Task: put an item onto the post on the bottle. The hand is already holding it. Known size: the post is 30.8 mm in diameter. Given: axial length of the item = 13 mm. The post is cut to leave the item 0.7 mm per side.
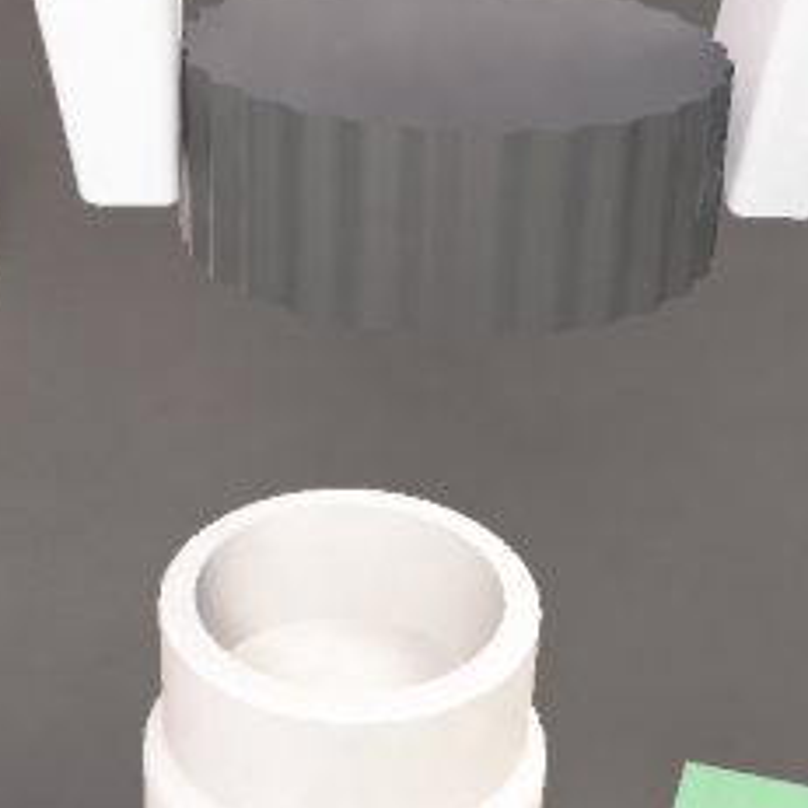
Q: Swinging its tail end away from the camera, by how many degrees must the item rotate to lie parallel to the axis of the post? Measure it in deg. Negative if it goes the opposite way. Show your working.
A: If it were straight, the item would be seen about 62° from end-on
It's seen about 70° from end-on
Its tail end leans 70 - 62 = 8° away from the camera, so its leading end points towards the camera
So: -8
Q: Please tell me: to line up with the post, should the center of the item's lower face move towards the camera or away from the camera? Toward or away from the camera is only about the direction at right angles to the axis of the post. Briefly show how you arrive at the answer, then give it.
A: Leading end at [448, 234], post at [351, 593]
Gap along the axis ≈ 33.3 mm
Pushed straight on, it lands at [425, 606]
Its miss has a component of 9.1 px towards the camera
Scale that way ≈ 7.5 px/mm
Offset = 9.1 / 7.5 = 1.2 mm
So: away
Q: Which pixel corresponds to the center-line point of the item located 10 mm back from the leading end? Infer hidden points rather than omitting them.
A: [454, 95]
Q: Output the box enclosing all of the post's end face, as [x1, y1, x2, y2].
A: [167, 489, 531, 711]
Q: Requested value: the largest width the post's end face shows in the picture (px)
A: 365 px
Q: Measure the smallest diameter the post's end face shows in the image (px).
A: 220 px
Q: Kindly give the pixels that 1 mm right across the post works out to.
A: 12.4
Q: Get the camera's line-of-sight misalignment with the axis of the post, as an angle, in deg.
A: 53°
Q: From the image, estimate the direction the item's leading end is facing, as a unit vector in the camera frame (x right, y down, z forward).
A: [-0.05, 0.84, 0.54]
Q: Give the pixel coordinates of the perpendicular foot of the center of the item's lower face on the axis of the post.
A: [363, 221]
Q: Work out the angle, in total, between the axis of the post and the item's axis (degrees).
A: 8°
